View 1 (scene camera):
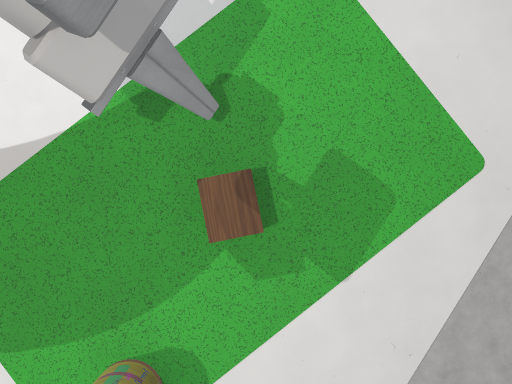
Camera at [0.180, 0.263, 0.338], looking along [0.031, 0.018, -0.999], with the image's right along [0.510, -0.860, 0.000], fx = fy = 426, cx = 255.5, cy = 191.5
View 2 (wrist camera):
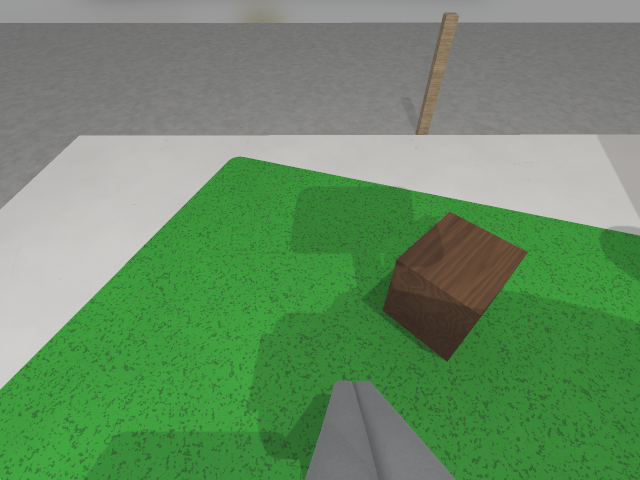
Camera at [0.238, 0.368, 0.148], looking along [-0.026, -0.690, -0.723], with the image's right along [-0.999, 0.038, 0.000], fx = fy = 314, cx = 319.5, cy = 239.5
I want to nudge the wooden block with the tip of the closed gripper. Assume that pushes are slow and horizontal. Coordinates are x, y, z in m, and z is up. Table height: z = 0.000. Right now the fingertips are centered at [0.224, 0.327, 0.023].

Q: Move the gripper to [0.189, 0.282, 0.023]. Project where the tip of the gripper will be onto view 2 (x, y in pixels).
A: [414, 288]

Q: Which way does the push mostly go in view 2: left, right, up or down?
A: up

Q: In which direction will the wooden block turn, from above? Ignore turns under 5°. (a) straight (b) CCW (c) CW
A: c
